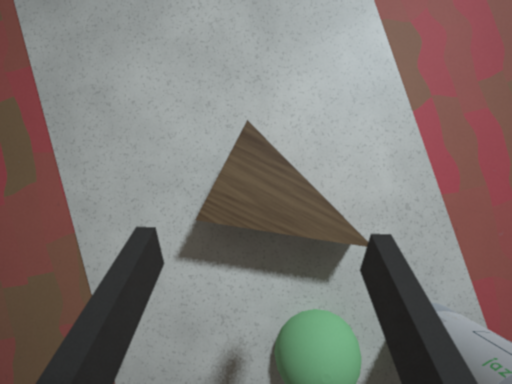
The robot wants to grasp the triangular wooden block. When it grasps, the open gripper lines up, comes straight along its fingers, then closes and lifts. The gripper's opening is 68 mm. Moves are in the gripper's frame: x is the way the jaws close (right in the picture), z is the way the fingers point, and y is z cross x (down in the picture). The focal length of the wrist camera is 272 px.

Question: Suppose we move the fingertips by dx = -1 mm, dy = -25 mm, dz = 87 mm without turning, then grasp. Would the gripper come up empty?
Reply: Yes

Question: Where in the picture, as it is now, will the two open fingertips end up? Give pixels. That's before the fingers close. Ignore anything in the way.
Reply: (202, 104) and (324, 106)

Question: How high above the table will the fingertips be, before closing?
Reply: 33 mm

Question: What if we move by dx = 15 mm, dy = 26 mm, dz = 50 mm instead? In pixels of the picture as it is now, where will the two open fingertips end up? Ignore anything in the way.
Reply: (228, 215) and (354, 219)

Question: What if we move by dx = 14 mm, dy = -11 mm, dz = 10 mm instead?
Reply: (206, 199) and (403, 205)
